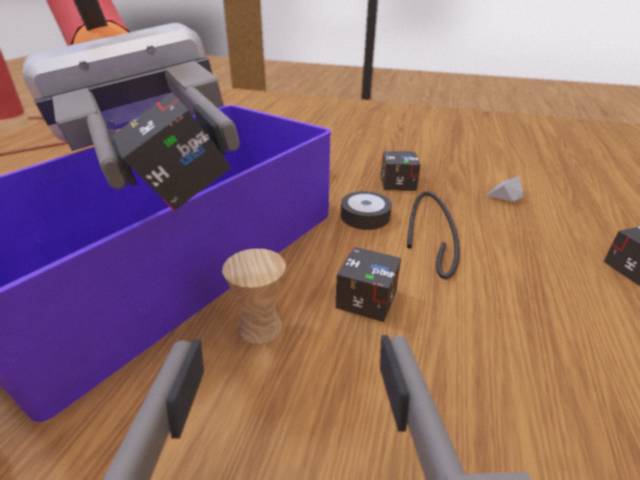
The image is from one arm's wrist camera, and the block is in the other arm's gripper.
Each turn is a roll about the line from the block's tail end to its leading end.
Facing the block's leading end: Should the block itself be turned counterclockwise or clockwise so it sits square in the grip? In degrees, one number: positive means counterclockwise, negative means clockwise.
-20
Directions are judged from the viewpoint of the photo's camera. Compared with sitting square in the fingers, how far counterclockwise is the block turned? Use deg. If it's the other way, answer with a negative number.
20
